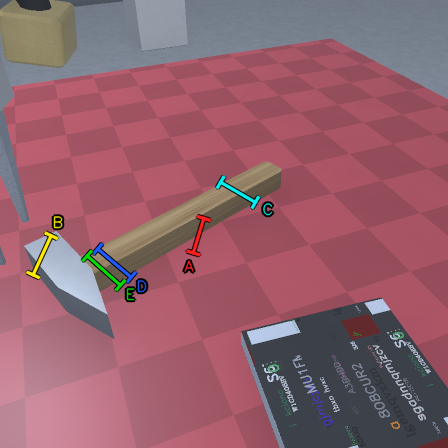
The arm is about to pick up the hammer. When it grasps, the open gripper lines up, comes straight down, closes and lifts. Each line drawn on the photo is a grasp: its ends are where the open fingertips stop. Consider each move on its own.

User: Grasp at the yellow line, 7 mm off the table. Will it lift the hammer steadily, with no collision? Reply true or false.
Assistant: false

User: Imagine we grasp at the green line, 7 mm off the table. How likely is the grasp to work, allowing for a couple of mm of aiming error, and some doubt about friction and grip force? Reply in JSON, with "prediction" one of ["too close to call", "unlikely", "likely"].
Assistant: {"prediction": "likely"}

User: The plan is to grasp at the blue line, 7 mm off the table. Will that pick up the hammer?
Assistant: Yes.
